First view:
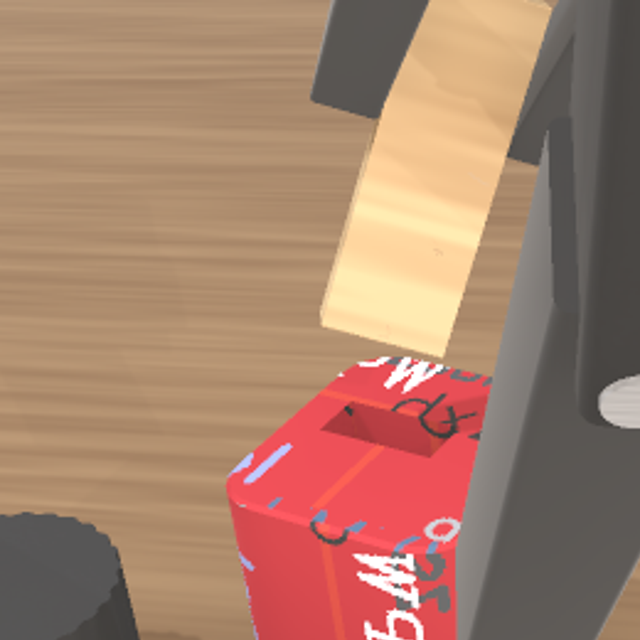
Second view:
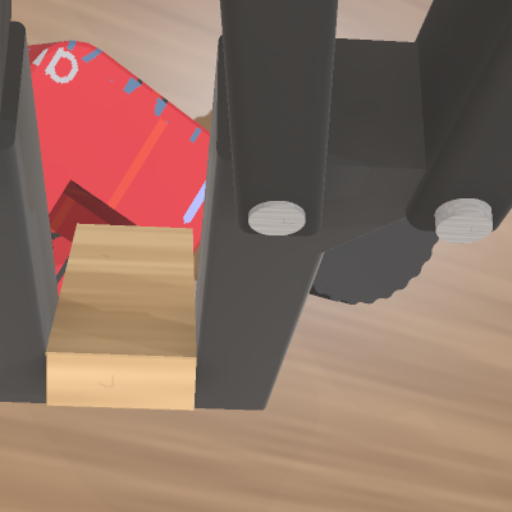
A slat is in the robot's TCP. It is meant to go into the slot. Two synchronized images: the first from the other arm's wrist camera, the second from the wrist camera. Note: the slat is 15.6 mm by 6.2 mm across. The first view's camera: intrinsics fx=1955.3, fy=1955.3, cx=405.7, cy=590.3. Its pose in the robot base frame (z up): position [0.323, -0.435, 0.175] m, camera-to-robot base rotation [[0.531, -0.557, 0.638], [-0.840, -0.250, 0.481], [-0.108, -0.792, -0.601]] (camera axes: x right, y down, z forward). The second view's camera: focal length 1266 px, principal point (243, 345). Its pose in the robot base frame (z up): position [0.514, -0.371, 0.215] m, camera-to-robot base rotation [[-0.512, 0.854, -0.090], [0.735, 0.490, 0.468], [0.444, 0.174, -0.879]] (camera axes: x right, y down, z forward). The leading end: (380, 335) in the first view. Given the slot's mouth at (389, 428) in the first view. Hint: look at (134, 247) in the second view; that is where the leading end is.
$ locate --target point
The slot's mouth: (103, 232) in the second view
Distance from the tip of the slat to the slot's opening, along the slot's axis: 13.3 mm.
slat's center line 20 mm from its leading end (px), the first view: (426, 181)
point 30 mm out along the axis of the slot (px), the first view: (361, 216)
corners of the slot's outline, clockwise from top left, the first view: (319, 429), (351, 401), (460, 427), (430, 457)
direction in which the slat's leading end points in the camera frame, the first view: [-0.28, 0.88, 0.38]
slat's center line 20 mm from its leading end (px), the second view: (129, 300)
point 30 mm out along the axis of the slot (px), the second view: (187, 255)
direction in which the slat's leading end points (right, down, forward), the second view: [-0.05, -0.40, 0.92]
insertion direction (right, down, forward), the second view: [-0.44, -0.17, 0.88]
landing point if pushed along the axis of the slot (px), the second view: (100, 237)
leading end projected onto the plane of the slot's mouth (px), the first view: (392, 425)
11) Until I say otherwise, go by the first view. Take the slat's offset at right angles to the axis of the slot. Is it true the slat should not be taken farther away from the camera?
Yes
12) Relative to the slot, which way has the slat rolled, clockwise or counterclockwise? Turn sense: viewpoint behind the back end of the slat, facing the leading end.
counterclockwise
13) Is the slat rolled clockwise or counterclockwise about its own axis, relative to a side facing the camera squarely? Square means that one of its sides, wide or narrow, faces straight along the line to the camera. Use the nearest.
counterclockwise
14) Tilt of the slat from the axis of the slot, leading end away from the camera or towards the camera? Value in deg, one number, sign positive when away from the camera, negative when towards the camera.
-12
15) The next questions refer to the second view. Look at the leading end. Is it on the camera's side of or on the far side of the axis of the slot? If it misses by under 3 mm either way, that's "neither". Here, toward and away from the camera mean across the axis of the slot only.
neither
